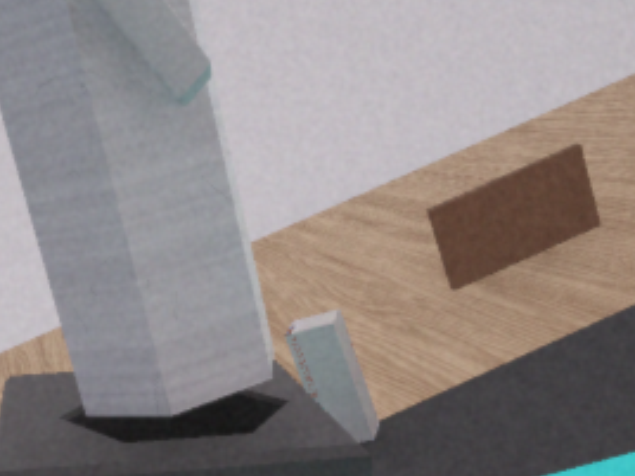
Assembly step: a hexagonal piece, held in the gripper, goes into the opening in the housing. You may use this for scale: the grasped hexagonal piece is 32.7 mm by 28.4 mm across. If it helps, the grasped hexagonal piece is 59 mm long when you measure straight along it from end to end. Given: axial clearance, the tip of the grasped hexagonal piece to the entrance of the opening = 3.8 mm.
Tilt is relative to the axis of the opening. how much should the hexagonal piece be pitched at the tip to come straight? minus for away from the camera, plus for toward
+2°
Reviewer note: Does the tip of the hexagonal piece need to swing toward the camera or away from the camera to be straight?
The tip needs to swing 2° toward the camera.
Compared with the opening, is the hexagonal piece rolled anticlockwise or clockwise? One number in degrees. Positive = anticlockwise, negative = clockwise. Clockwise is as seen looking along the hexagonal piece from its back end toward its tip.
17
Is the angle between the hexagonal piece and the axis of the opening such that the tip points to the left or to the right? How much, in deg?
11 degrees right
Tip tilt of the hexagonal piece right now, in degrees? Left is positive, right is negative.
-11°
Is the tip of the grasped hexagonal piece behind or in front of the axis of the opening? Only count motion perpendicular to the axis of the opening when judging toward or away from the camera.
Behind
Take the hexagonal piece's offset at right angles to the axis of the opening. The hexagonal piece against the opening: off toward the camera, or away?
away
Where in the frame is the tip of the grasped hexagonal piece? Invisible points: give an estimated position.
(182, 380)
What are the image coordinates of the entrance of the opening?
(175, 409)
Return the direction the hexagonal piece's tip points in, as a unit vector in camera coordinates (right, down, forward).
[0.24, 0.93, 0.29]
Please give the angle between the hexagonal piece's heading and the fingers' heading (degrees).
32
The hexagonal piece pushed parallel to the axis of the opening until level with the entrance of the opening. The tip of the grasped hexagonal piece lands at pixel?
(183, 404)
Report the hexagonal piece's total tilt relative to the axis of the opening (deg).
11
